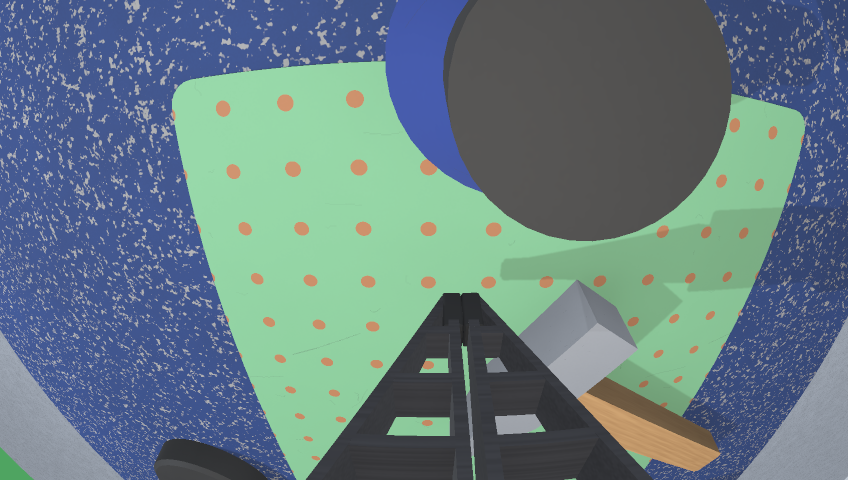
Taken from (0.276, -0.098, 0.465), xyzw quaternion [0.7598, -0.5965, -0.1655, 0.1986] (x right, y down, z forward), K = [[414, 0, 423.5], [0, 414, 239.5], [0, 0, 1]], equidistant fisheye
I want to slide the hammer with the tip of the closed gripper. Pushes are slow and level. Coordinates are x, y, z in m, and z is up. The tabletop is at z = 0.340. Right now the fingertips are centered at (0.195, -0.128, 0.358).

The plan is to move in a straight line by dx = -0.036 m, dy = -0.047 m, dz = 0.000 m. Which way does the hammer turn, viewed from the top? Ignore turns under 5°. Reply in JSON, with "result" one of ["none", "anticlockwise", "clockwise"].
{"result": "none"}

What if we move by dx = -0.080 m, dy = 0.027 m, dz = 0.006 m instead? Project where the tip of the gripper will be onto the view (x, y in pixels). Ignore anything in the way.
(348, 433)

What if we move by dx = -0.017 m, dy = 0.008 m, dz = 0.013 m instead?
(425, 362)
